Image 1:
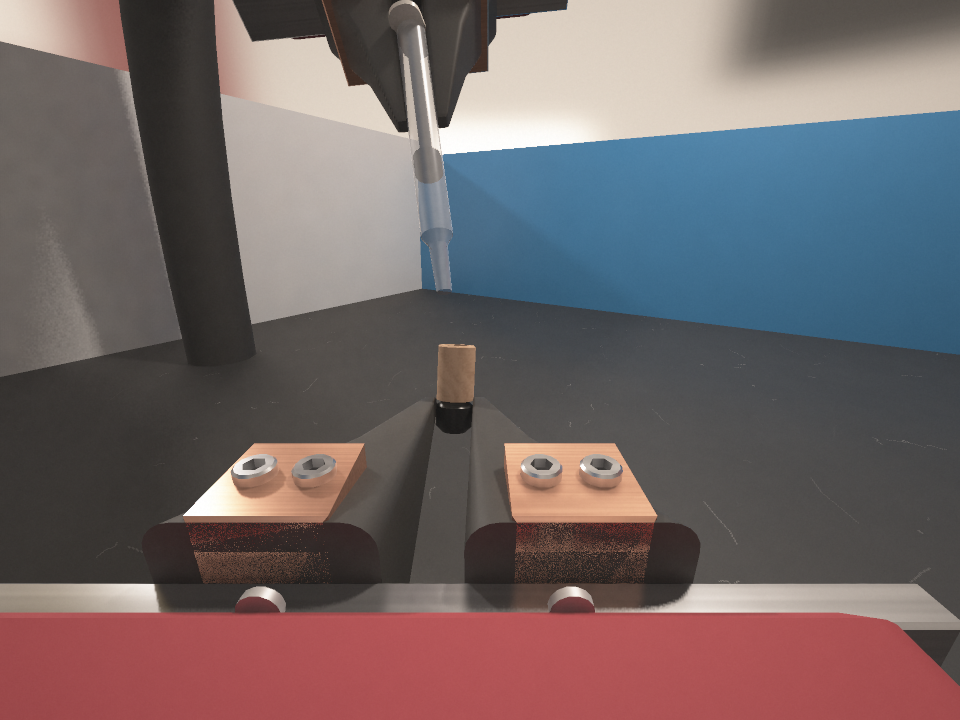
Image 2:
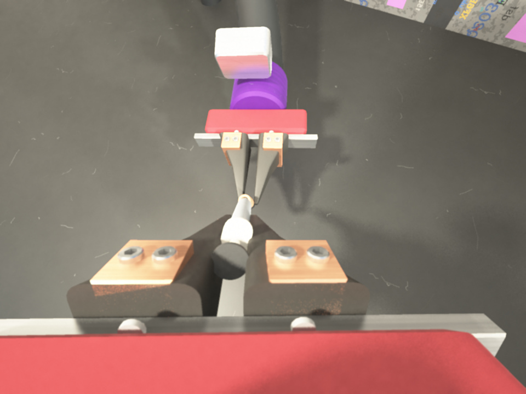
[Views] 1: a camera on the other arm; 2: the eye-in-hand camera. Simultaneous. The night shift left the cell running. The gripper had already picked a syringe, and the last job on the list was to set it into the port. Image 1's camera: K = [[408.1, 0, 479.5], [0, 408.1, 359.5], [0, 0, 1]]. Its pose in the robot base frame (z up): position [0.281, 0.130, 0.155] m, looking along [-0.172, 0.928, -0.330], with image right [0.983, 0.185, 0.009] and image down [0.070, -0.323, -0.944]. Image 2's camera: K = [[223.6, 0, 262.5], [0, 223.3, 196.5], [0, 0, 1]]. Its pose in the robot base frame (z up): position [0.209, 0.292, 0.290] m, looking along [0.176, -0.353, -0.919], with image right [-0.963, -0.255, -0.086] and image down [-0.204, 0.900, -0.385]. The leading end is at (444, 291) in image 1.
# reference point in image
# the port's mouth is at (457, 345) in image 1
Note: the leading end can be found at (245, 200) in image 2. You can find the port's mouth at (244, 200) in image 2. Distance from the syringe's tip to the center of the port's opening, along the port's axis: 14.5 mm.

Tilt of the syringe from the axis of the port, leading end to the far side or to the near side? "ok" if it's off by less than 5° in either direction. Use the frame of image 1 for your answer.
Near side
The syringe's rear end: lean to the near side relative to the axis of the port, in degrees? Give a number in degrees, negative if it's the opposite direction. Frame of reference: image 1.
-18
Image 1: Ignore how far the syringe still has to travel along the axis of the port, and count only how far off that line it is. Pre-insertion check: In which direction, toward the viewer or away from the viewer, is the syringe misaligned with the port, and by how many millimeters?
Away from the viewer, 2 mm
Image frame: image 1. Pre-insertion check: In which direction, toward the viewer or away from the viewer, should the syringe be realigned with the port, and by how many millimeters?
Toward the viewer, 2 mm
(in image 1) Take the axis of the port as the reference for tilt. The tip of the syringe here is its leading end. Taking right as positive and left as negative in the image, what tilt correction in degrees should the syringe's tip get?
-9°
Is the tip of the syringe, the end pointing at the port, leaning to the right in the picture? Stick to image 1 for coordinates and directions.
Yes
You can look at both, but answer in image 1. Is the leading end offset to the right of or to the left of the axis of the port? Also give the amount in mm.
Left, 4 mm
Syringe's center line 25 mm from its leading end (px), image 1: (433, 210)
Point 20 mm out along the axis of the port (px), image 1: (460, 271)
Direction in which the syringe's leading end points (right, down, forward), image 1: [0.14, 0.97, -0.20]
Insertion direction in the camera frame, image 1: [-0.04, 1.00, 0.09]
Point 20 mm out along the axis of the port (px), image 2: (238, 196)
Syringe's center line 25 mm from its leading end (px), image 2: (243, 207)
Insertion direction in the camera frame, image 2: [0.14, 0.15, 0.98]
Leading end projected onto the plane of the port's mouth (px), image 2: (249, 202)
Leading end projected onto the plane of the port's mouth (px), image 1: (442, 344)
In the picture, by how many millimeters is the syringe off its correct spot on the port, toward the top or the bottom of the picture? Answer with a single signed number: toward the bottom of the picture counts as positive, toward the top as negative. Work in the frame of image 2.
+2 mm
